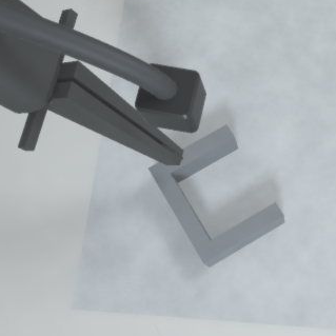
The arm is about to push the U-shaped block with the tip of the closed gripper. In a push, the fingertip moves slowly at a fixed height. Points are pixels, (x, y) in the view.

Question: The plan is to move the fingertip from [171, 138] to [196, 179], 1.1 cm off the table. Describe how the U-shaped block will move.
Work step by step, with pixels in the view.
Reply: In the view, it goes mostly down.
The center of mass is at [208, 201].
The push's line passes through the center of mass.
Pushing down, through the center of mass, slides it with almost no turn.
Answer: It slides along with almost no turn.
